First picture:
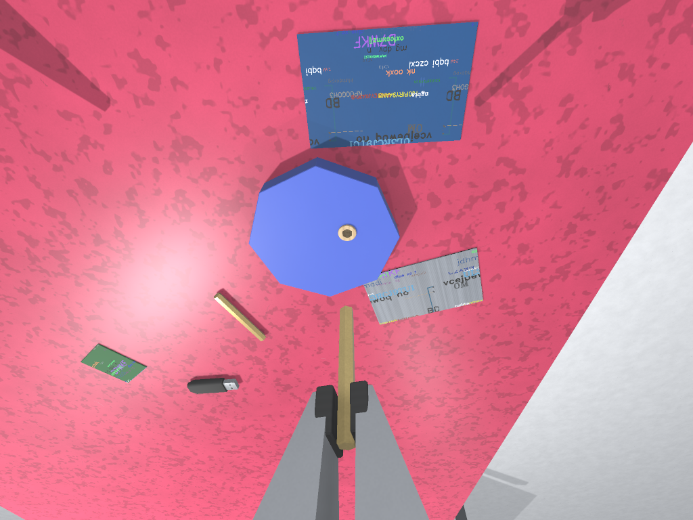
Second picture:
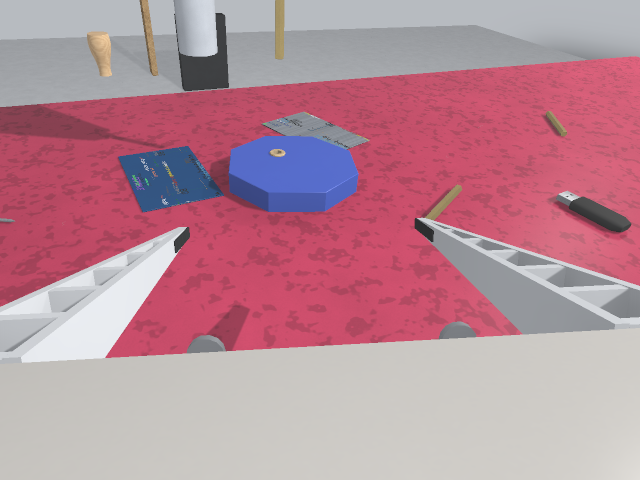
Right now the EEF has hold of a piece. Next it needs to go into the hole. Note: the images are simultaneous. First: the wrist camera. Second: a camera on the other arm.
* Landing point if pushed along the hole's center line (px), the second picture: (278, 152)
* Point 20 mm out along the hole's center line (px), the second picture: (277, 126)
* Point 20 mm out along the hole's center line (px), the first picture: (347, 251)
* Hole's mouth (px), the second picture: (277, 152)
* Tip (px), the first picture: (346, 310)
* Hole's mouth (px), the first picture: (347, 233)
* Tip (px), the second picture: (279, 58)
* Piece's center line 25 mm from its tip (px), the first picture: (346, 355)
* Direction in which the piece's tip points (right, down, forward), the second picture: [-0.06, 0.81, 0.58]
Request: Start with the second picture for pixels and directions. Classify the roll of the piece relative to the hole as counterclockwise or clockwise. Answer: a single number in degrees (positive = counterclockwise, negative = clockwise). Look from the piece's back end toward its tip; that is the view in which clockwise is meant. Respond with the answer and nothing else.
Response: 9
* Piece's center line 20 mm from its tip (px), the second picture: (279, 25)
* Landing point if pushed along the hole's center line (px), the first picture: (346, 234)
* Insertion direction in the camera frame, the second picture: [-0.06, 0.81, 0.58]
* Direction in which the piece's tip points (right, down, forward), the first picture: [0.00, -0.59, 0.81]
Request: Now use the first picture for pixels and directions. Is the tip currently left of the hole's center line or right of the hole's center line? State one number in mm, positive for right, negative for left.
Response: -0.4
